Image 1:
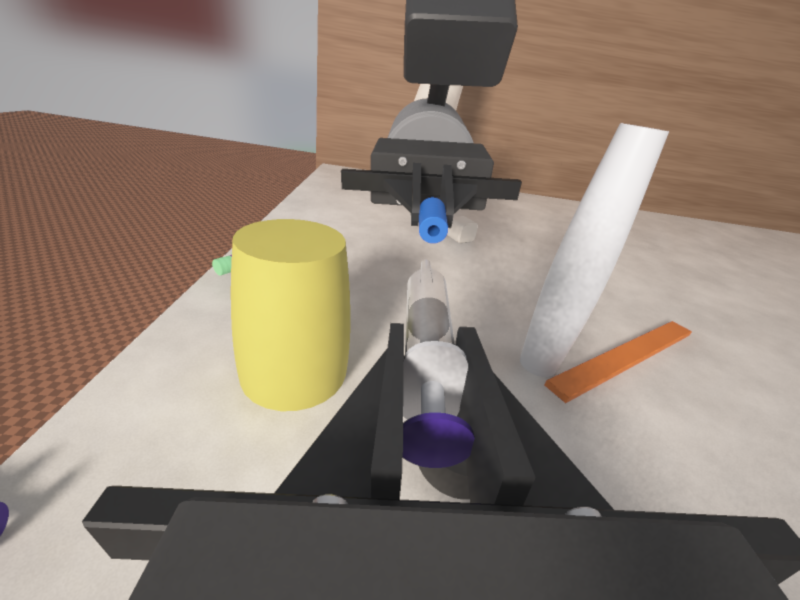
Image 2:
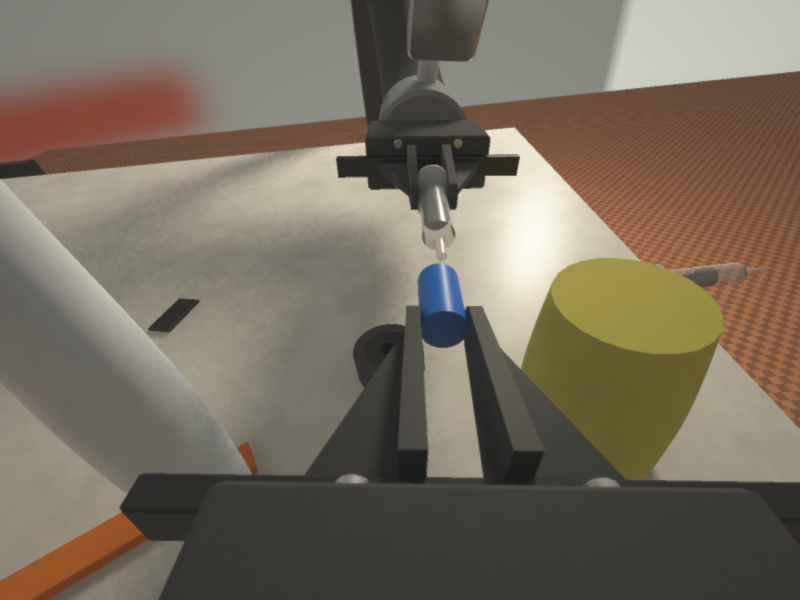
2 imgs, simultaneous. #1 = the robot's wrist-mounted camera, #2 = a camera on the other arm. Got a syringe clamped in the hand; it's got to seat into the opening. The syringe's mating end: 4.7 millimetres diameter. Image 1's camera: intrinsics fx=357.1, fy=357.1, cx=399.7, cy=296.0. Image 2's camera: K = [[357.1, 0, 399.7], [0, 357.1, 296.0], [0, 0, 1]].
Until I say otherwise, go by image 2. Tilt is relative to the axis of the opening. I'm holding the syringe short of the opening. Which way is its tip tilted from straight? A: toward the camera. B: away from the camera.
B
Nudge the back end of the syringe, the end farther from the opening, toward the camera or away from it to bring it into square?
Away from it
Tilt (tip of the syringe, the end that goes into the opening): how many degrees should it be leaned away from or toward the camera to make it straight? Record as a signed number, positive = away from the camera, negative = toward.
-2°
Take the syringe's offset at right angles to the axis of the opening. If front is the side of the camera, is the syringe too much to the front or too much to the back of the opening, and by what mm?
Too much to the back, 4 mm.
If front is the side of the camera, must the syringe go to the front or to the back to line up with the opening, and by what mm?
To the front, 4 mm.
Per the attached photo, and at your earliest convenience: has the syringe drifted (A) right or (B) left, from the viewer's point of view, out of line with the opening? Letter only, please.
A
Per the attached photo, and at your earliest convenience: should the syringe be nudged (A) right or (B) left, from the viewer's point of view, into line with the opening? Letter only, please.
B
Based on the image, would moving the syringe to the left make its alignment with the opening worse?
No
